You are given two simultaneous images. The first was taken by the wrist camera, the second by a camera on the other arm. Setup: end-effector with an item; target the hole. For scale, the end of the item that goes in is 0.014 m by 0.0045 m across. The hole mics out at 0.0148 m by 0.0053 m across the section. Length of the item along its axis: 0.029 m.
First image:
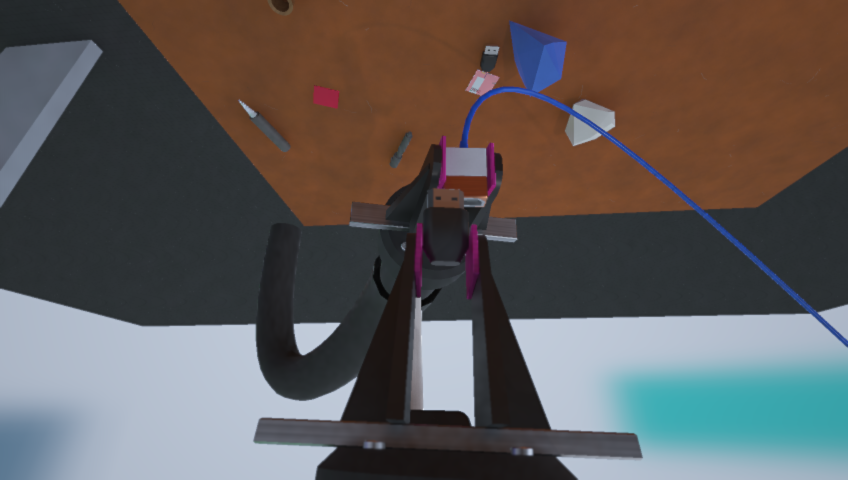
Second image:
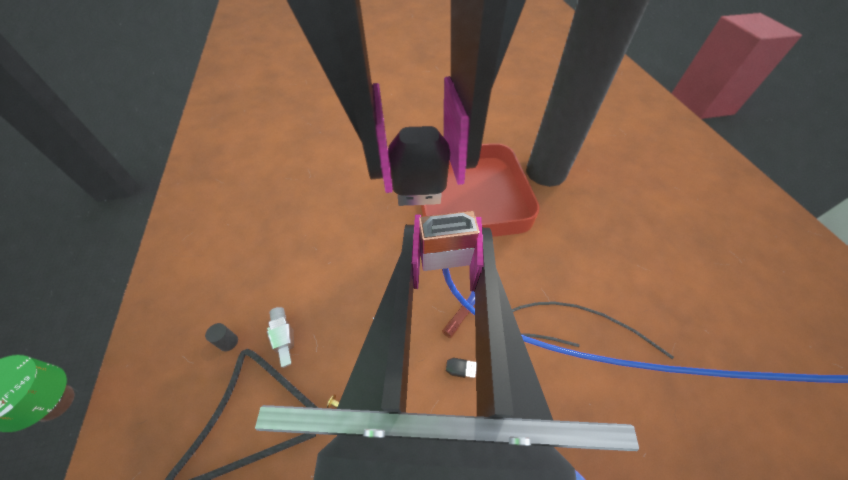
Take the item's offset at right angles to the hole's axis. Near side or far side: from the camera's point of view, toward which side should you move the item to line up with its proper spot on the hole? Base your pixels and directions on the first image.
Far side

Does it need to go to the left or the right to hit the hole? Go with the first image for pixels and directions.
right

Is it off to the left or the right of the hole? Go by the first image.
left

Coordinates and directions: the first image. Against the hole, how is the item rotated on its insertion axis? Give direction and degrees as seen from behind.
Clockwise 4°

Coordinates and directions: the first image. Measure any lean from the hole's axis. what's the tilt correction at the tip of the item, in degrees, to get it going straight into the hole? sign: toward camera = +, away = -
-2°

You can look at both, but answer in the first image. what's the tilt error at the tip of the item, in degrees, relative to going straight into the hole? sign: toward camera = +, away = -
+2°
